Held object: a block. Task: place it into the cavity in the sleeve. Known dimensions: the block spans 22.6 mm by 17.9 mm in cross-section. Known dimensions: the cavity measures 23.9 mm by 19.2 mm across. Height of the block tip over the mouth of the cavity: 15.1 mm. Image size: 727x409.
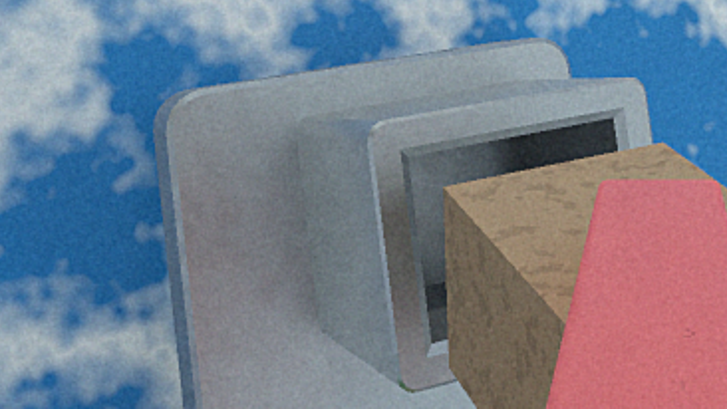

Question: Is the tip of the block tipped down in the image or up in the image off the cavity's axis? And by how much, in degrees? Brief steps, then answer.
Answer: Tip at [555, 247]
10 mm back along its center line: [599, 293]
If it were straight, that would be at [597, 258]
The difference has a component of 32.7 px down in the image
At about 11.64 px/mm, that's 32.7 / 11.64 = 2.8 mm
Its back end leans asin(2.8 / 10) = 16° that way, so its tip points up in the image
Answer: up, 16 degrees
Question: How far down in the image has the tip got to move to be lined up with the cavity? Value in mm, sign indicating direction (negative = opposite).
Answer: -1.4
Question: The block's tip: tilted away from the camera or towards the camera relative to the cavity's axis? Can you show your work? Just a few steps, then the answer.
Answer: Tip at [555, 247]
10 mm back along its center line: [599, 293]
If it were straight, that would be at [597, 258]
The difference has a component of 12.7 px away from the camera
At about 10.1 px/mm, that's 12.7 / 10.1 = 1.3 mm
Its back end leans asin(1.3 / 10) = 7° that way, so its tip points towards the camera
Answer: towards
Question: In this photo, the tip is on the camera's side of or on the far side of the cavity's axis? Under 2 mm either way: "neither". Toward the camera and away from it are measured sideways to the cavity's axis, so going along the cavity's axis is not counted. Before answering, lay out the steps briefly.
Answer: Tip at [555, 247], cavity at [530, 226]
Gap along the axis ≈ 15.1 mm
Pushed straight in, it lands at [501, 233]
Its miss has a component of 25.8 px towards the camera
Scale that way ≈ 8.73 px/mm
Offset = 25.8 / 8.73 = 3.0 mm
Answer: camera's side
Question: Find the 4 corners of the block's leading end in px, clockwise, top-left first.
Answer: [450, 190], [650, 149], [650, 299], [454, 350]
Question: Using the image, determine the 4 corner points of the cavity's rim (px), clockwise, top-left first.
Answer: [410, 157], [617, 117], [641, 291], [434, 345]
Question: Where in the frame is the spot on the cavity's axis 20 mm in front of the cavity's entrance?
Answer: [606, 244]
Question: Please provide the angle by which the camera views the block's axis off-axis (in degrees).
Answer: 34 degrees
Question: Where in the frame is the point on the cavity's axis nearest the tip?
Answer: [585, 239]
